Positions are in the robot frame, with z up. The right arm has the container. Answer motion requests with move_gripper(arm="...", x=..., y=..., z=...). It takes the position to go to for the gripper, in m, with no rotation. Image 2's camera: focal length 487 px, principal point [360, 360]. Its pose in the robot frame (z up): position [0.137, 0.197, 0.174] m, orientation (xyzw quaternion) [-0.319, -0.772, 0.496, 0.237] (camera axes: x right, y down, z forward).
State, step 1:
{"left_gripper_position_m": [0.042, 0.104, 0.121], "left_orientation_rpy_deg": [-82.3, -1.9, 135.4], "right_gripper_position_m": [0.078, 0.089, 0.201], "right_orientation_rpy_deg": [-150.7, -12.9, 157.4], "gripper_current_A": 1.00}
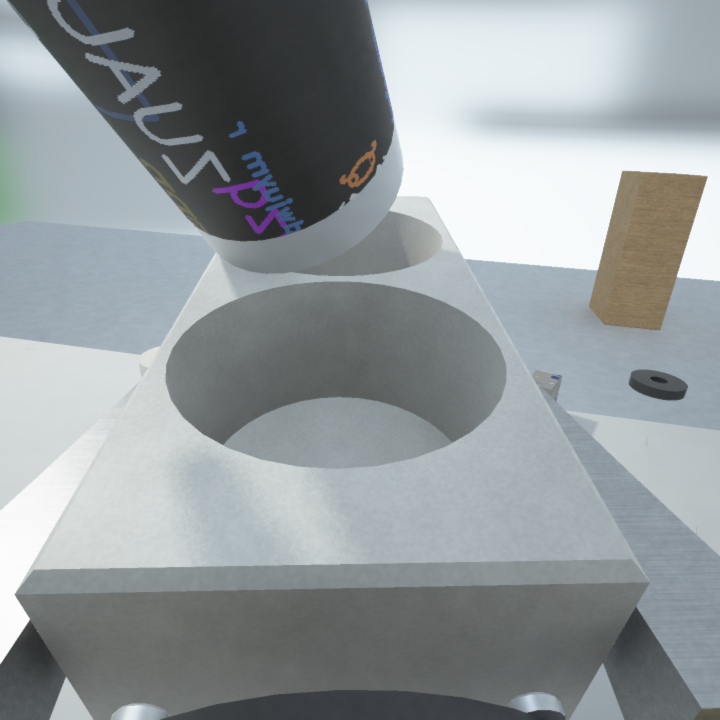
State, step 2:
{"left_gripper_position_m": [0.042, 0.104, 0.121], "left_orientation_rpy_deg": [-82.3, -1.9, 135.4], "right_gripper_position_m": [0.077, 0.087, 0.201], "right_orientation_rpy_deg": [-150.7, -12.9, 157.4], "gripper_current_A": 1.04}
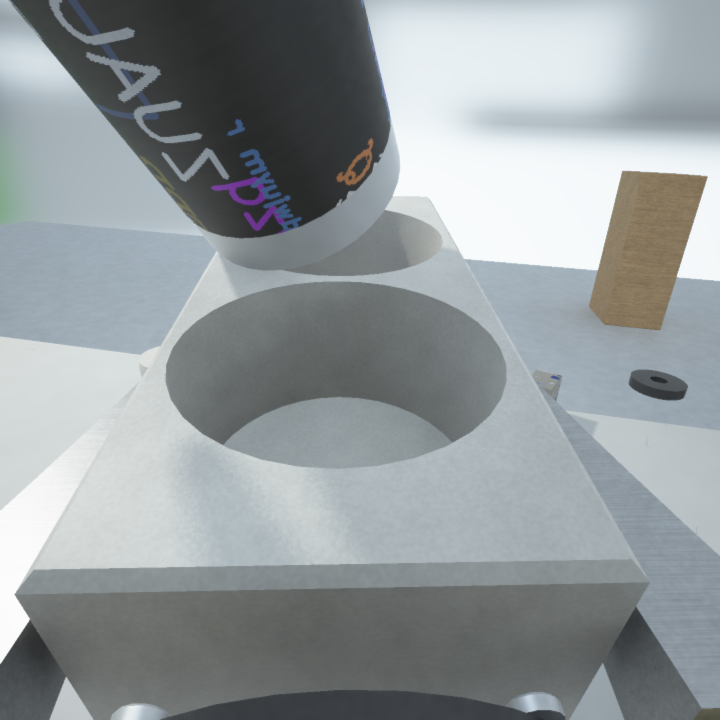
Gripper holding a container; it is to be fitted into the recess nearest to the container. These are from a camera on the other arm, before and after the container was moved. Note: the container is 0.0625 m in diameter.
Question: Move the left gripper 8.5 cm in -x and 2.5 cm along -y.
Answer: move_gripper(arm="left", x=-0.043, y=0.079, z=0.121)

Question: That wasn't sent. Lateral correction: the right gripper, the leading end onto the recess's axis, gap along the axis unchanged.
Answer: move_gripper(arm="right", x=0.063, y=0.090, z=0.203)

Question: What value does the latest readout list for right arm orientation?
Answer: [-150.7, -12.9, 157.4]
